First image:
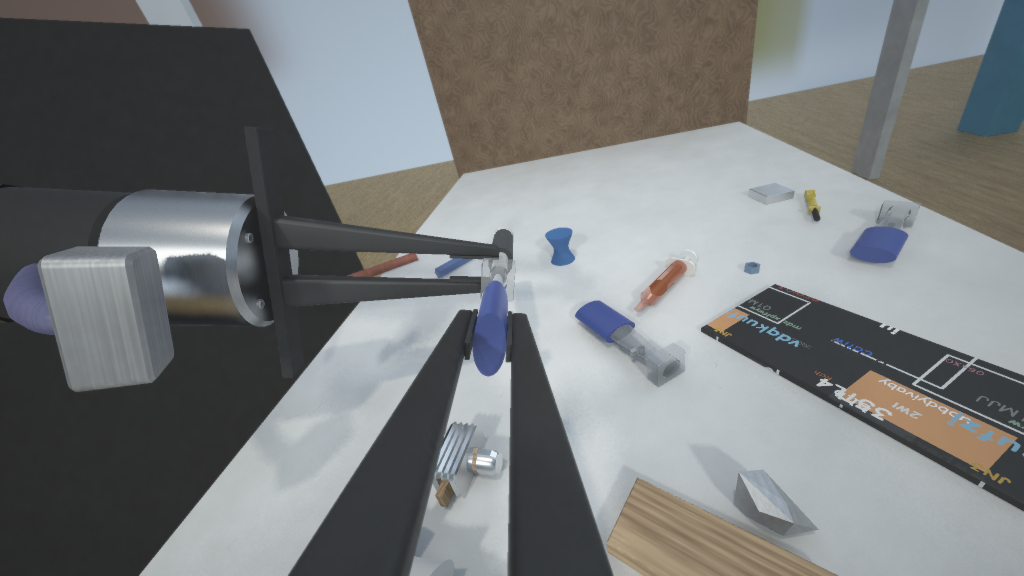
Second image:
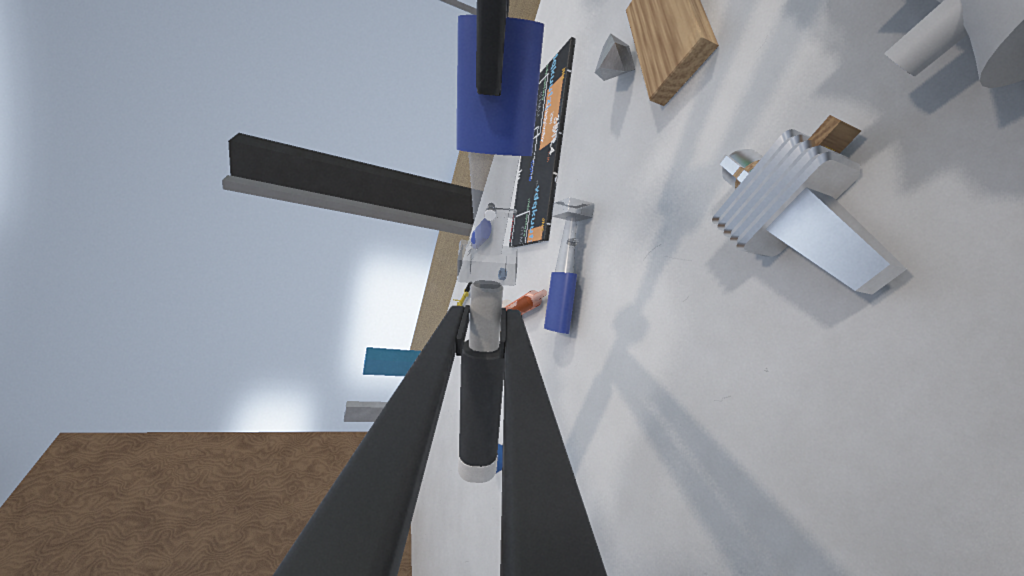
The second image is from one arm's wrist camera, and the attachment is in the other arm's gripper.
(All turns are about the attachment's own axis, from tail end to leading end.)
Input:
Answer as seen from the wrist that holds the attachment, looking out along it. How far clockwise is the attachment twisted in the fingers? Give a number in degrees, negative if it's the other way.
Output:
0
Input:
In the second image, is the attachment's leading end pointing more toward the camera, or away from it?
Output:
away
